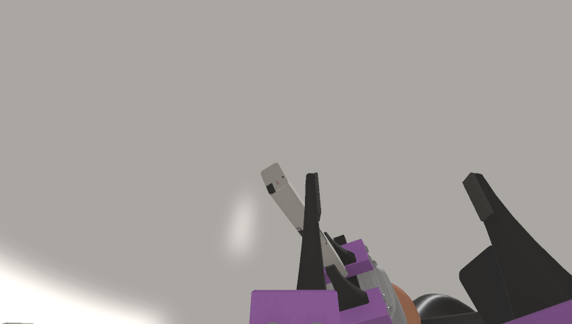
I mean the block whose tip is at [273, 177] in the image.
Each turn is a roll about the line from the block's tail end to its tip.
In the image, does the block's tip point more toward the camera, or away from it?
Toward

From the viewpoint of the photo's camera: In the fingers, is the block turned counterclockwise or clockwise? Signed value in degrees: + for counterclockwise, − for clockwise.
+14.0
